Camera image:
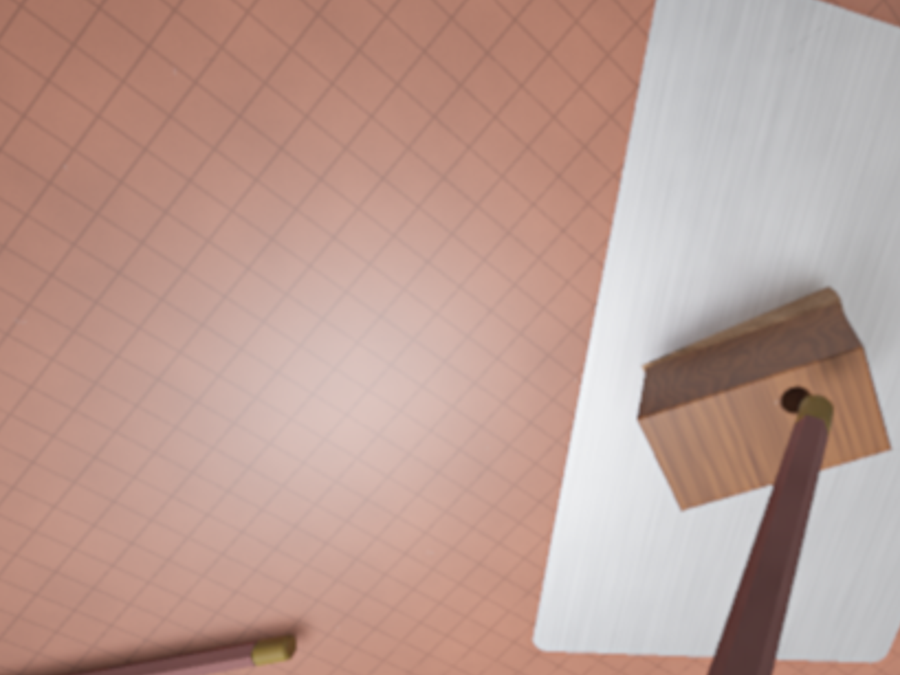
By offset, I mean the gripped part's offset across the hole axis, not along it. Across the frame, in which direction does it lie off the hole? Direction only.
right
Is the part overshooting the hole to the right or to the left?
right
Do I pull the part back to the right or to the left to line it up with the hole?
left
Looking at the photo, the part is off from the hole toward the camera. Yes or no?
Yes
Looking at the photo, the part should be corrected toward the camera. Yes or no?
No
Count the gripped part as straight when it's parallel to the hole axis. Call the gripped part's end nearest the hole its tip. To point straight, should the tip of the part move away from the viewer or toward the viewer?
toward
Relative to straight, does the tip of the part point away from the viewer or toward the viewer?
away
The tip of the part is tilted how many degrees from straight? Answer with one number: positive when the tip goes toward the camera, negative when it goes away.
-7.6°
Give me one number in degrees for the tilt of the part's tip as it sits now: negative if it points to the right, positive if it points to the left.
-16.5°
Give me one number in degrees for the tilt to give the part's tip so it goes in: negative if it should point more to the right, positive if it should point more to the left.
+16.5°
